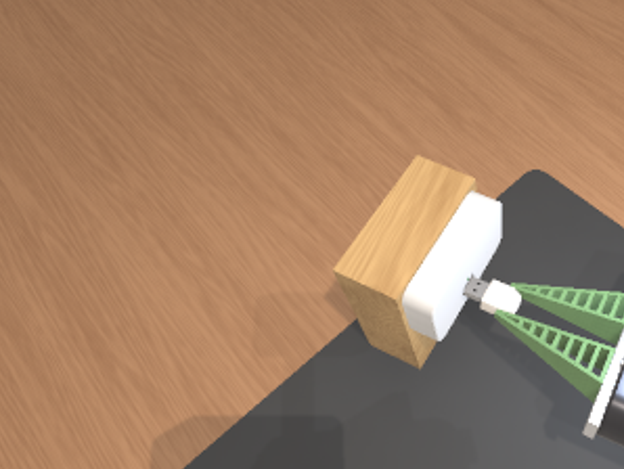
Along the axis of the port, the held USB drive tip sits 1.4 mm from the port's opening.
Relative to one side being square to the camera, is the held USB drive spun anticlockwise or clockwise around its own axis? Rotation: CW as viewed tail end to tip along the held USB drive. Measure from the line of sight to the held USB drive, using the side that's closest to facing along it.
clockwise
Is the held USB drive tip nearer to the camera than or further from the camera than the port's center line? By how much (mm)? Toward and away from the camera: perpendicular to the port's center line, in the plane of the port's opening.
Can't tell exactly from this view: probably between 17 mm nearer and 3 mm further. A closer look or another angle would help.
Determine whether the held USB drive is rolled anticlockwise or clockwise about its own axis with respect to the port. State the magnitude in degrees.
Can't tell exactly from this view: somewhere between 47 degrees clockwise and 0 degrees. I'd look again from closer, or from another side.
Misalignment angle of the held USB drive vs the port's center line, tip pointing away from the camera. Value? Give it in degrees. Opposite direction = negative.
-3
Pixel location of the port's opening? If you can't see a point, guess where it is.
[468, 282]
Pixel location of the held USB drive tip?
[467, 285]
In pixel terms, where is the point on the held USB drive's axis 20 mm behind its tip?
[499, 299]
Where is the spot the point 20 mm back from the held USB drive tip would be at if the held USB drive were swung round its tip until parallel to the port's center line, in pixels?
[498, 299]
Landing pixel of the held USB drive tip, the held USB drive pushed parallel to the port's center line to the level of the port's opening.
[465, 284]
